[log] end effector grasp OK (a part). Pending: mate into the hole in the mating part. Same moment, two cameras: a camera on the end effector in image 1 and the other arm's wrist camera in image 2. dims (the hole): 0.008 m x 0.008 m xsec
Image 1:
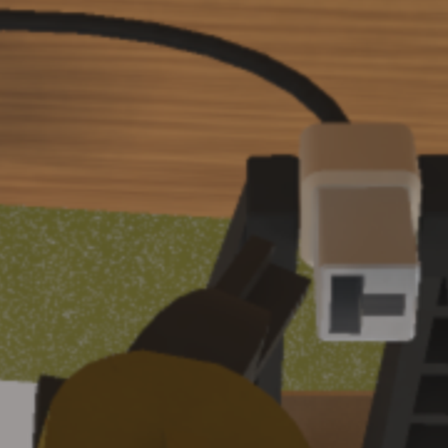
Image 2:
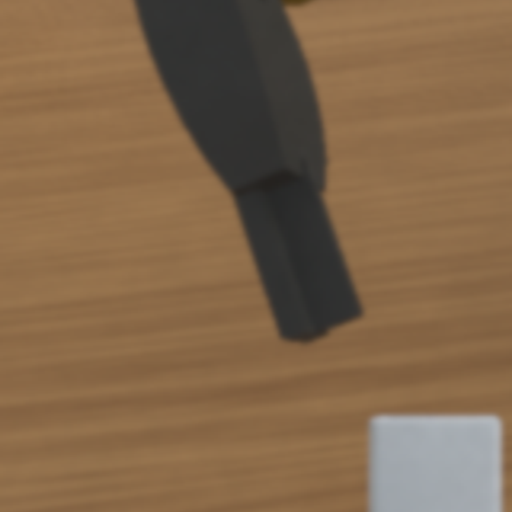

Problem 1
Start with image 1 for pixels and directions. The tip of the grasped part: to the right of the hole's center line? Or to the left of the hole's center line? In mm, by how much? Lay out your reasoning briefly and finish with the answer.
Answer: Tip at [277, 273], hole at [367, 305]
Gap along the axis ≈ 8.0 mm
Pushed straight in, it lands at [276, 228]
Its miss has a component of 86.5 px to the left
Scale that way ≈ 9.56 px/mm
Offset = 86.5 / 9.56 = 9.0 mm
Final answer: Left, 9.0 mm
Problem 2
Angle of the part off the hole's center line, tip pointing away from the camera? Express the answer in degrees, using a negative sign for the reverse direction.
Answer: +6
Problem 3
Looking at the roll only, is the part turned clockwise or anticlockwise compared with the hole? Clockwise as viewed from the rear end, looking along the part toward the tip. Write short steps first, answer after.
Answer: Across its tip, its midline runs from [245, 260] to [309, 287]
Matched to the hole, that would run from [244, 267] to [310, 280]
So it's rolled about 13° clockwise
Final answer: Clockwise
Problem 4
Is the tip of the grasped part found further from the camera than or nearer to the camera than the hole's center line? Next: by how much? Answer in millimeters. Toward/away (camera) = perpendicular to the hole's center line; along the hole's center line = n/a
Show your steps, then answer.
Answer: Image 1: tip at [277, 273], hole at [367, 305]
Image 2: tip at [327, 329], hole at [435, 416]
Let g be the gap along the axis, d the offset away from image 1's camera, and s the offset to the right in image 1
s ≈ -9.1 mm
In image 1 it looks -4.0 mm out along the axis: 0.62 g + 0.79 d + 0.04 s = -4.0
In image 2 it looks 8.0 mm out along the axis: 1.0 g = 8.0
Solving: g = 8.0 mm, d = -10.9 mm
Final answer: Nearer, 10.9 mm
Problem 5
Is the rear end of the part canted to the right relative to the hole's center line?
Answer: No
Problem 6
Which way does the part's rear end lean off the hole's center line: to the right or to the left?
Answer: Left
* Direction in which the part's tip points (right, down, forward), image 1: [0.41, -0.53, 0.75]
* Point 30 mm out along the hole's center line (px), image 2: [435, 67]
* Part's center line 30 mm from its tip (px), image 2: [227, 40]
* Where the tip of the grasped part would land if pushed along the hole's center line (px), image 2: [326, 416]
